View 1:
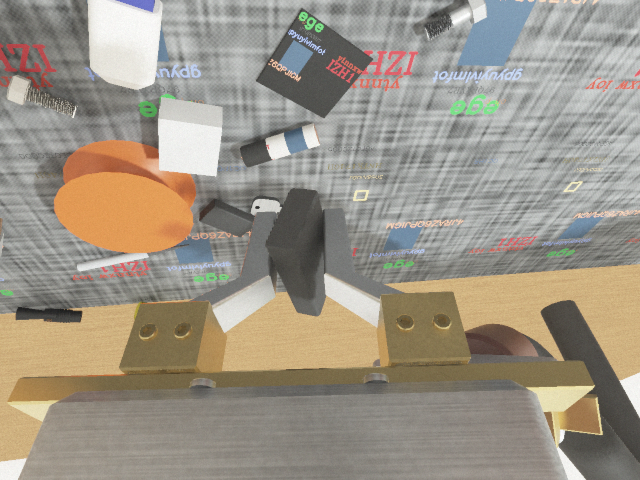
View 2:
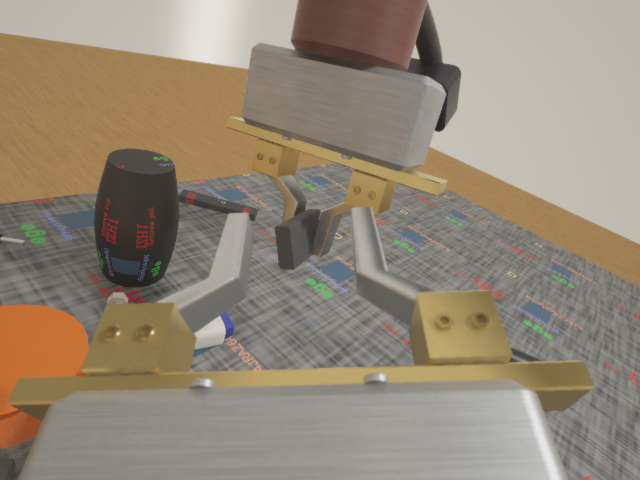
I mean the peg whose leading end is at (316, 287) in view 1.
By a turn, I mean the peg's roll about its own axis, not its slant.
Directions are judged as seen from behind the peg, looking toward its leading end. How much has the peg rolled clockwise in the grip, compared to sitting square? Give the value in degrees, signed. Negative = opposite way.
+18
